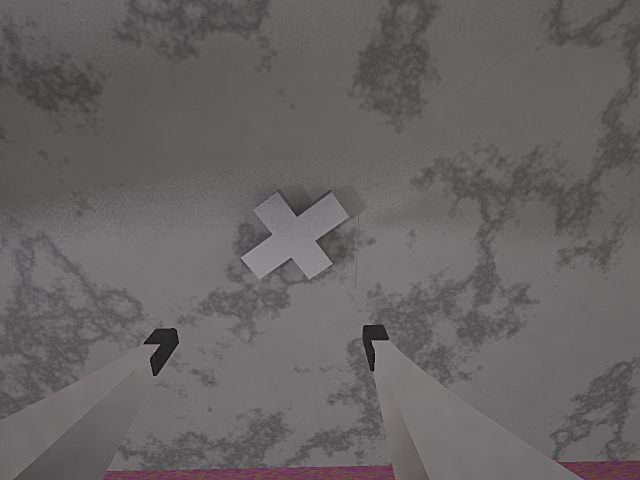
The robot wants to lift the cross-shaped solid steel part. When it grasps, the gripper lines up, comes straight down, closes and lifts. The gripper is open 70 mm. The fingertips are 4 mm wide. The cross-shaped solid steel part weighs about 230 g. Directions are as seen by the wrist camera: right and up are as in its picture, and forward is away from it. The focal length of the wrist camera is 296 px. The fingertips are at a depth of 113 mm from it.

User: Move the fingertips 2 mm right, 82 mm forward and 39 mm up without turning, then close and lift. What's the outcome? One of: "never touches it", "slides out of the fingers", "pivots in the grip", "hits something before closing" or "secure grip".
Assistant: secure grip

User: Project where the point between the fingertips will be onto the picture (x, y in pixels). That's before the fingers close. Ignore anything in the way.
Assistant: (294, 234)

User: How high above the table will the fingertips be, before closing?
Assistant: 8 mm

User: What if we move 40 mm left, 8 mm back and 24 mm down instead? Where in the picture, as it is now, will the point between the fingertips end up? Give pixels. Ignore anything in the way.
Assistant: (154, 410)

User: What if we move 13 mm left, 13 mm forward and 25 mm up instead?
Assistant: (246, 265)

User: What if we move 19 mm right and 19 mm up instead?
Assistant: (321, 283)

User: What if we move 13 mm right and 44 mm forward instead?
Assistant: (309, 307)

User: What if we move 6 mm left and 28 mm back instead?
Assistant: (232, 364)

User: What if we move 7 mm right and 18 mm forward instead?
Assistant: (293, 321)
